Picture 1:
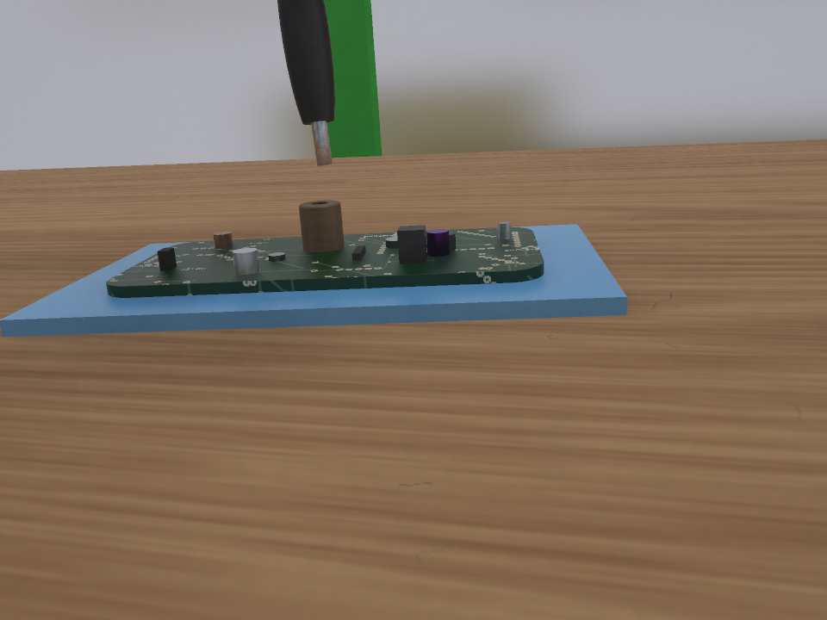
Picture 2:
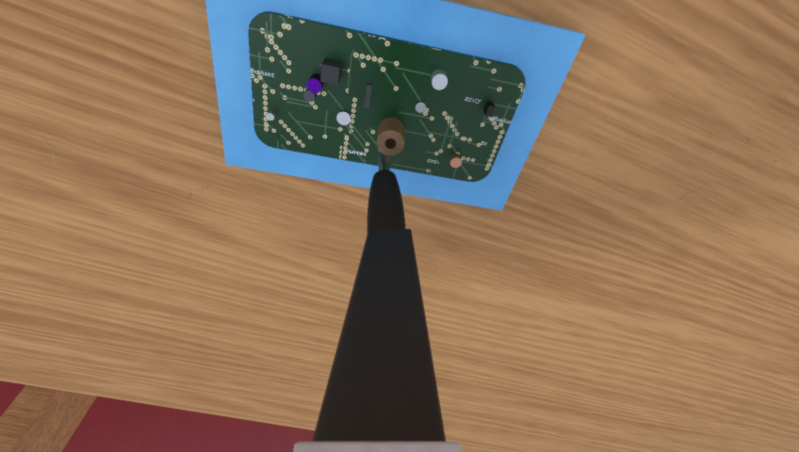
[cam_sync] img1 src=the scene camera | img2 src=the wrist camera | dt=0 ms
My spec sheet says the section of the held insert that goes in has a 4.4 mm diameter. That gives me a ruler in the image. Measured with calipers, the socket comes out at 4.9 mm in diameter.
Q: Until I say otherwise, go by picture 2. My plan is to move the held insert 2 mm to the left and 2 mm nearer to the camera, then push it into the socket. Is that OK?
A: No. That move goes the wrong way. Swing the held insert's tail end 3.9° to the left and 8.2° nearer to the camera, pivoting on its tip. Move the held insert 2 mm to the right and 2 mm nearer to the camera. Then guide it straight in.
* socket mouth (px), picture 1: x=319, y=203
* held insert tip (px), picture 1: x=325, y=165
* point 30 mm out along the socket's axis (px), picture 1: x=309, y=94
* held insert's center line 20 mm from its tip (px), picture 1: x=314, y=92
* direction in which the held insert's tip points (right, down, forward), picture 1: [0.13, 0.98, 0.14]
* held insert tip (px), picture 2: x=383, y=159
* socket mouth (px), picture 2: x=390, y=143
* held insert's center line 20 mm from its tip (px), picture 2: x=385, y=193
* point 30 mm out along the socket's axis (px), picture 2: x=388, y=182
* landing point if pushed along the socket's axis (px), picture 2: x=384, y=146
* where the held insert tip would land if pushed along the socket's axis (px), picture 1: x=328, y=201
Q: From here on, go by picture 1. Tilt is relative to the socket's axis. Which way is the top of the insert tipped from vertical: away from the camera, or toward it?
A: away
